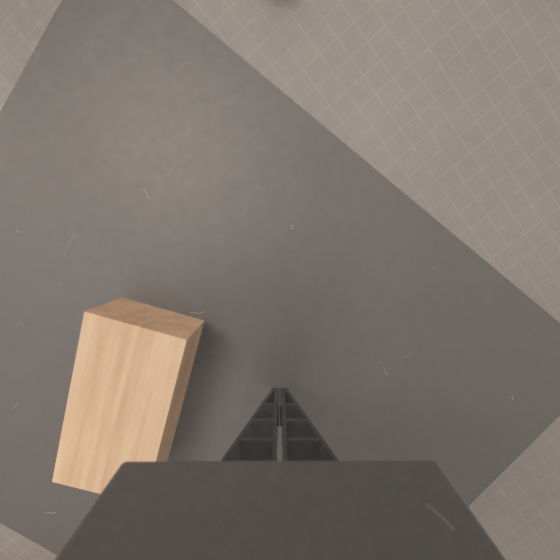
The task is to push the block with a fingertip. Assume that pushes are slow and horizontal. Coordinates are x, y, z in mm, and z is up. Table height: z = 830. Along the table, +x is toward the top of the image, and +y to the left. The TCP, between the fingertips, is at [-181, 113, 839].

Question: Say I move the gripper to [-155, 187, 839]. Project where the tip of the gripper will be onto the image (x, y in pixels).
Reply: [150, 354]

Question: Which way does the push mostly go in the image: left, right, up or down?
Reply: left

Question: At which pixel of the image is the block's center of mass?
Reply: [132, 396]

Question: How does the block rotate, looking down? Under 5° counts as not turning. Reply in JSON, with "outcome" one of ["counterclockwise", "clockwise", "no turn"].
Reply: {"outcome": "counterclockwise"}

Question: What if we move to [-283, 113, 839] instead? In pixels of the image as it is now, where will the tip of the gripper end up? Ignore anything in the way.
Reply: [279, 542]

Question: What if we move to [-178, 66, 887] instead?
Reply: [396, 460]
